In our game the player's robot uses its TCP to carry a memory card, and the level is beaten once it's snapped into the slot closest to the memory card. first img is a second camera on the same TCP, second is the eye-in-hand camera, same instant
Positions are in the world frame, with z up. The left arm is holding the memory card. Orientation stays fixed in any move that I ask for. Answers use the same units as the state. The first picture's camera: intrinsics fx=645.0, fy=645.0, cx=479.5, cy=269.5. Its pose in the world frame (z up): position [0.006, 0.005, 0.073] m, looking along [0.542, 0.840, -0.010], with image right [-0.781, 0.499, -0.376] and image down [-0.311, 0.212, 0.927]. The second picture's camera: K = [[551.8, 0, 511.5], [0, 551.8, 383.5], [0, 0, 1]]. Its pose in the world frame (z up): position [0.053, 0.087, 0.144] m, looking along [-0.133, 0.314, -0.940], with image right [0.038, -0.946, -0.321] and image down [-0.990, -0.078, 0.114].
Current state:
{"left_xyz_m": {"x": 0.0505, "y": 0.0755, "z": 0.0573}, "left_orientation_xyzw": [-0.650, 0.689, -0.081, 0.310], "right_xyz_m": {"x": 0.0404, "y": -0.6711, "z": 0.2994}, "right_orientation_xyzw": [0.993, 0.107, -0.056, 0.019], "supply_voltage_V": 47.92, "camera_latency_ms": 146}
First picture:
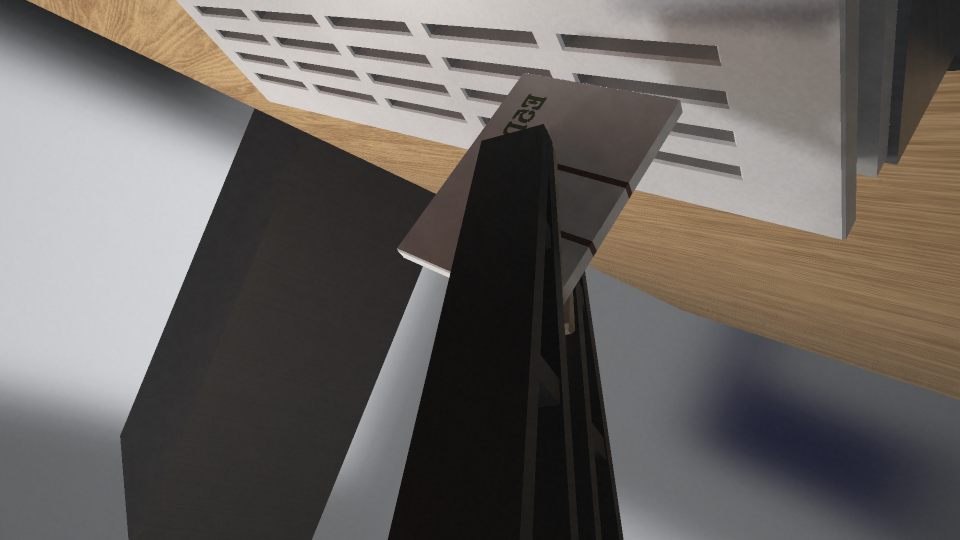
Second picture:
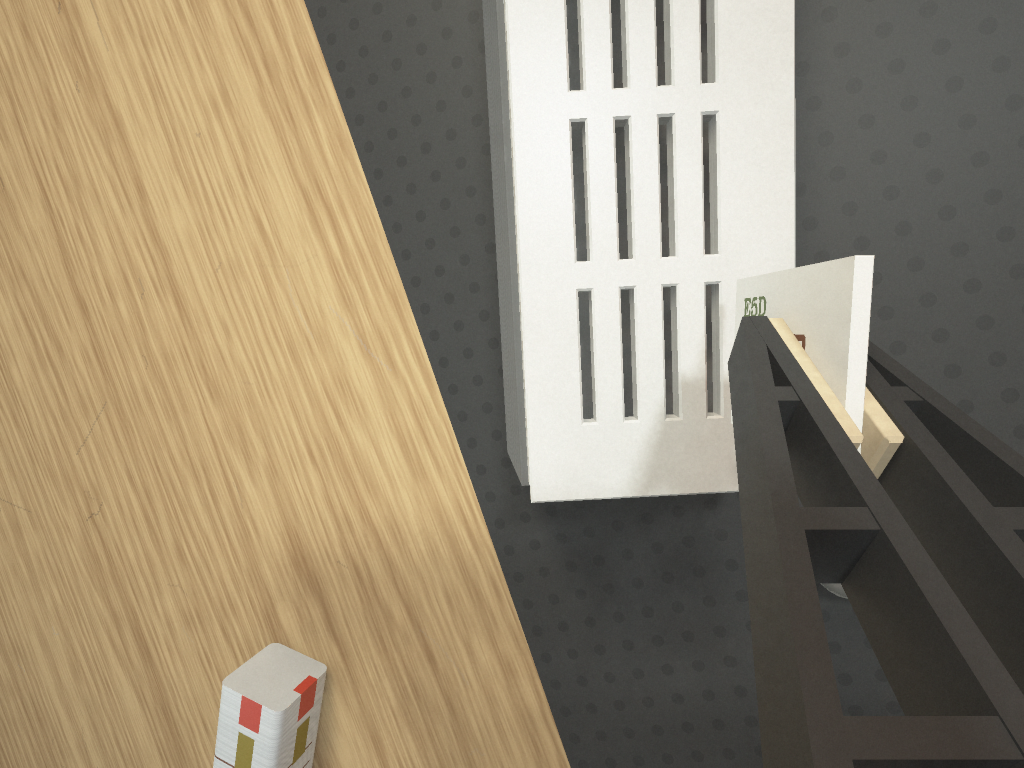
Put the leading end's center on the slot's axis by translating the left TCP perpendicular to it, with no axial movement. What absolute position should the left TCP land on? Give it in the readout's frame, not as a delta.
{"x": 0.0503, "y": 0.0765, "z": 0.0576}
